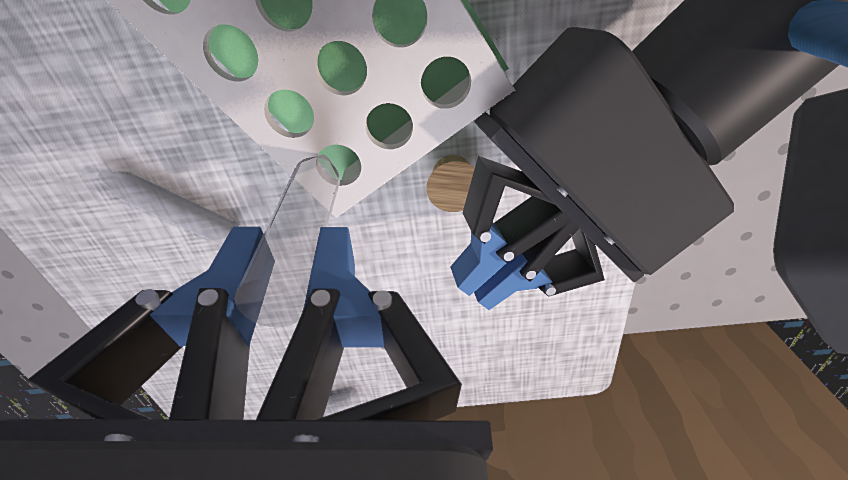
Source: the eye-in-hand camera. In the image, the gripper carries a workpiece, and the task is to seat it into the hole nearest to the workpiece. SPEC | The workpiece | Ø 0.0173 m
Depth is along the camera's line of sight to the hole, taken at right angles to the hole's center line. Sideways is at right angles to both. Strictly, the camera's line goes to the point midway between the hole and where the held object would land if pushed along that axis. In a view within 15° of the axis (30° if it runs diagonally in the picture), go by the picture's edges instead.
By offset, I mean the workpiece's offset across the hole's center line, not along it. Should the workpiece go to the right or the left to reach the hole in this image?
The right

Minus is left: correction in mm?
6.5 mm
